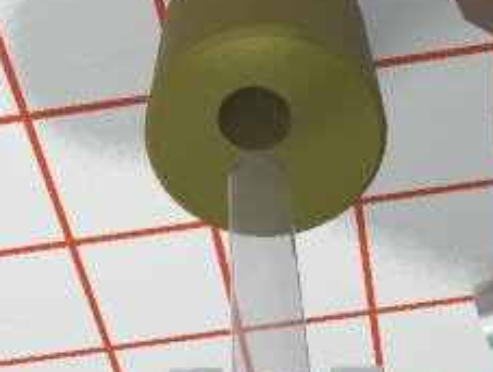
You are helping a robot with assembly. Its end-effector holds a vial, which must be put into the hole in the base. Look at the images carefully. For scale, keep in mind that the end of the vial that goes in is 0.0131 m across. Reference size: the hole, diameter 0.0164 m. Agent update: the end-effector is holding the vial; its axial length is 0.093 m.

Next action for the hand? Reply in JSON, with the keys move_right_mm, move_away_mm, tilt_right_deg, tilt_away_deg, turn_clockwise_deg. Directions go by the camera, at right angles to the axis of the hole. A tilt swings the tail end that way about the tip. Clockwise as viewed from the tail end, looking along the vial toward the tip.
{"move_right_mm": -0.4, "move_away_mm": -8.5, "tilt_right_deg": -2, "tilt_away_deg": 1, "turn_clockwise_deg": 0}
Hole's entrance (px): (254, 119)
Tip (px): (256, 155)
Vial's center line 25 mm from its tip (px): (260, 216)
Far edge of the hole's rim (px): (254, 151)
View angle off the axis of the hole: 29°
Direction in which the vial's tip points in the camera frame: [-0.08, -0.57, 0.82]
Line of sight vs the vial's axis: 30°
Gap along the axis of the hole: 1 mm
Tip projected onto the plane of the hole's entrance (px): (256, 152)
